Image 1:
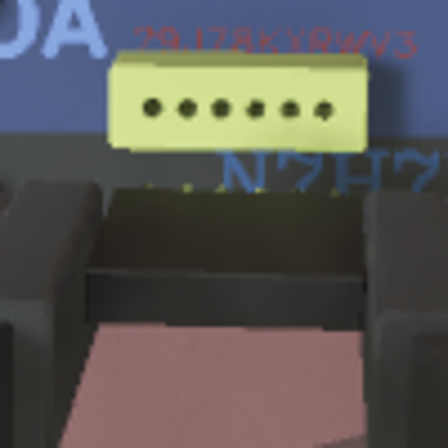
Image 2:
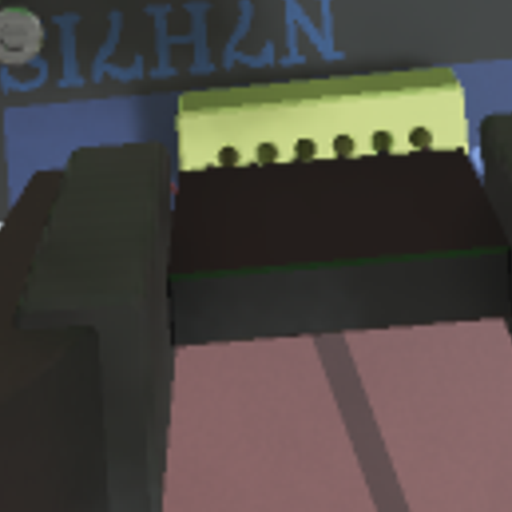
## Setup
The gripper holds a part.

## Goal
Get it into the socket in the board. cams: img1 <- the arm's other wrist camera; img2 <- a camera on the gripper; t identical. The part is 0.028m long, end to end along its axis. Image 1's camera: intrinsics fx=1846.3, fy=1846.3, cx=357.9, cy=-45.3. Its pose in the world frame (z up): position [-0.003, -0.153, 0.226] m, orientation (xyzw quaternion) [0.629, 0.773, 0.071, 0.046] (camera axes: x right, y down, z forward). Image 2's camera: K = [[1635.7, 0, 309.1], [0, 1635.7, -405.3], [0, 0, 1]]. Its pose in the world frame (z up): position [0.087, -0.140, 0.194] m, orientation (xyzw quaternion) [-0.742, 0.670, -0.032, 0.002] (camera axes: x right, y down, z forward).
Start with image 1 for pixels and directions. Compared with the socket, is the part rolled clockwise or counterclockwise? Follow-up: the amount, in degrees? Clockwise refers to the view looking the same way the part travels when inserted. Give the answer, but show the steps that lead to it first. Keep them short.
Across its tip, its midline runs from (142, 191) to (340, 197)
Matched to the socket, that would run from (142, 192) to (340, 195)
So it's rolled about 1° clockwise
Answer: clockwise, 1°
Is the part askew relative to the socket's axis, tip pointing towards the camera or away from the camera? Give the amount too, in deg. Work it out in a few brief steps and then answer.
Tip at (241, 194)
20 mm back along its center line: (230, 265)
If it were straight, that would be at (230, 265)
The difference has a component of 0.0 px away from the camera
At about 11.6 px/mm, that's 0.0 / 11.6 = 0.0 mm
Its tail end leans asin(0.0 / 20) = 0° that way
Answer: 0°
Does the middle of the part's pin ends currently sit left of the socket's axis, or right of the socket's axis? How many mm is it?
right, 1.5 mm
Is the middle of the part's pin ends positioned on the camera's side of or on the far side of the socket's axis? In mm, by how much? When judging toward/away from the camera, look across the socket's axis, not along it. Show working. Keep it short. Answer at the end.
Image 1: tip at (241, 194), socket at (239, 110)
Image 2: tip at (319, 163), socket at (324, 148)
Let g be the gap along the axis, d the offset away from image 1's camera, and s the offset to the right in image 1
s ≈ 1.5 mm
In image 1 it looks 7.7 mm out along the axis: 0.25 g + 0.97 d - 0.02 s = 7.7
In image 2 it looks 1.1 mm out along the axis: 0.28 g - 0.93 d - 0.24 s = 1.1
Solving: g = 17.1 mm, d = 3.6 mm
Answer: far side, 3.6 mm
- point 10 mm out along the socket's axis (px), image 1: (234, 135)
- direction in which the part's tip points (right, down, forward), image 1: [-0.02, -0.17, 0.99]
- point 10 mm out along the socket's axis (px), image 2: (330, 182)
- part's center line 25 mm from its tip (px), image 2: (338, 277)
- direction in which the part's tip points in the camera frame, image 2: [-0.05, 0.05, 1.00]
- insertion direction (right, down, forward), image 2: [-0.05, 0.05, 1.00]
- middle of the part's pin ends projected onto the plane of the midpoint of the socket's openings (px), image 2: (309, 107)
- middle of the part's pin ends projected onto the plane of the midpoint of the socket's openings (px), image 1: (248, 145)
